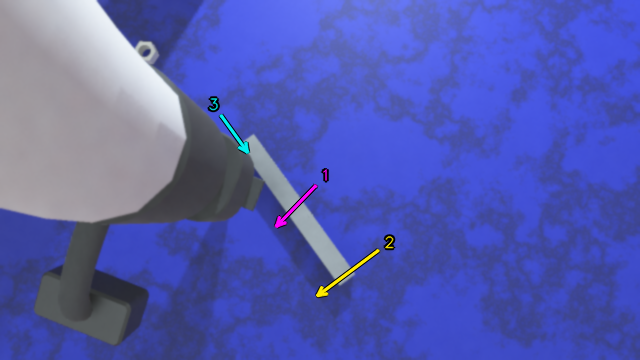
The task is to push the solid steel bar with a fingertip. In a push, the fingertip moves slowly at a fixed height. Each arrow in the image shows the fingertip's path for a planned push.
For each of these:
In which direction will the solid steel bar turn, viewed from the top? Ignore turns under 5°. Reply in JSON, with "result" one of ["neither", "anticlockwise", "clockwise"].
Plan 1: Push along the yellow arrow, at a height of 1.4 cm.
{"result": "clockwise"}
